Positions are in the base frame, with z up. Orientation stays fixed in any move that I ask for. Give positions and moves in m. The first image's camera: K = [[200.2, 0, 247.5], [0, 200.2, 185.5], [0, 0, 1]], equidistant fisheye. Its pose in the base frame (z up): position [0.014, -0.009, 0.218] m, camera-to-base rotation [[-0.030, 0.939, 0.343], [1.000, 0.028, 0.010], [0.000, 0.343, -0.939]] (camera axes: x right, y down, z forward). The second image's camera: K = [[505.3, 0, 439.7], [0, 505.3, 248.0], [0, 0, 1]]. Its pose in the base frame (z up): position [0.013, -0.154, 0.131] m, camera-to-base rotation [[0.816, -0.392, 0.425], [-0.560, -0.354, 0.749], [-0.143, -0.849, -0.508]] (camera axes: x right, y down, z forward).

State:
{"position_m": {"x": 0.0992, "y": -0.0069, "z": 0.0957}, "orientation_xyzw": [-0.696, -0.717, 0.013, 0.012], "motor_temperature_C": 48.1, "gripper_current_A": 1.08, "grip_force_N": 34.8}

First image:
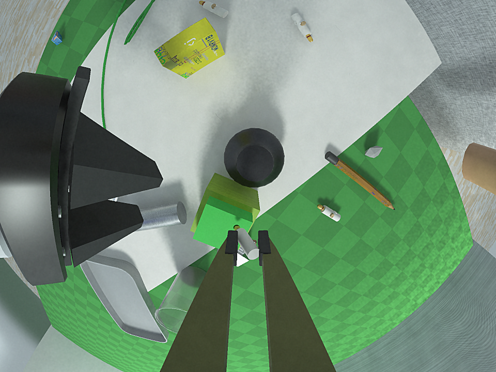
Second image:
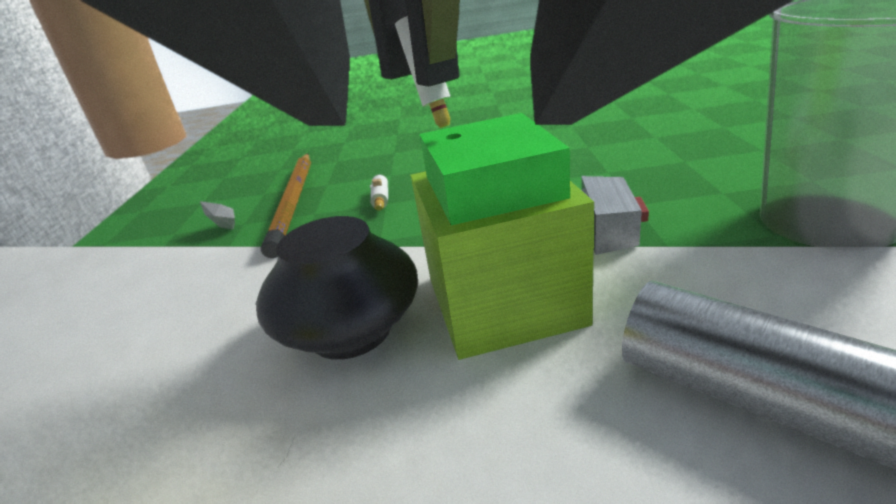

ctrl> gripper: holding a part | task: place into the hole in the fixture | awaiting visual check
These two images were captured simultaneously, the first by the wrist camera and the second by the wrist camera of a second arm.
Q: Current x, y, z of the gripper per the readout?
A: {"x": 0.0992, "y": -0.0069, "z": 0.0957}
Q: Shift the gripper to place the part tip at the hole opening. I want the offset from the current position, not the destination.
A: {"x": 0.0028, "y": 0.0001, "z": -0.0042}
